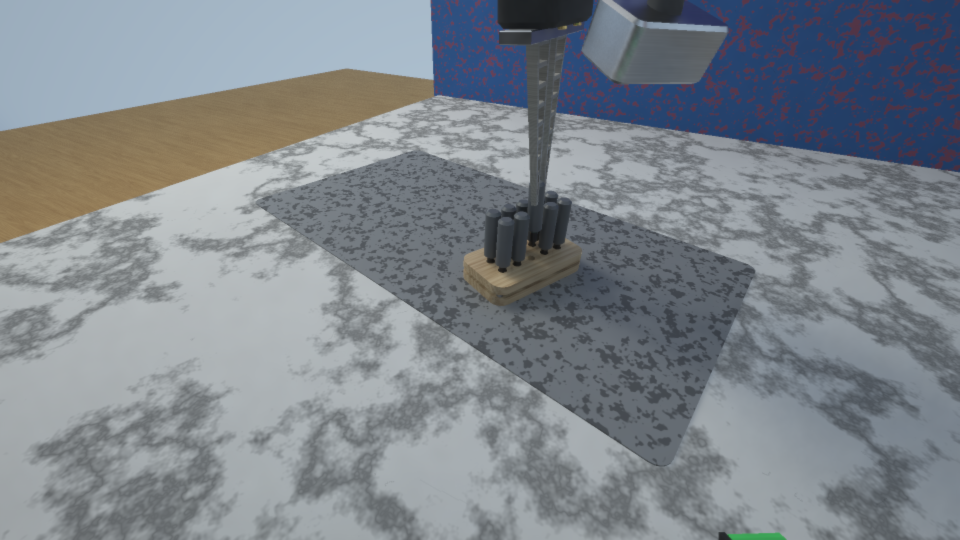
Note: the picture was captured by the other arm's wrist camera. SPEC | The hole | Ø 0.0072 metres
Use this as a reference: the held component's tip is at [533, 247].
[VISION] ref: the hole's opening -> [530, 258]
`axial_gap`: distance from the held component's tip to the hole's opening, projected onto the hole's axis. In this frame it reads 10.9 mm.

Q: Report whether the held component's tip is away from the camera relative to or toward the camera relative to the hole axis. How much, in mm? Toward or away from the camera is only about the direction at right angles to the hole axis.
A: 0 mm
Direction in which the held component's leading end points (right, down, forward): [0.03, 0.82, 0.57]
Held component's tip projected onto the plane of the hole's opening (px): [531, 258]
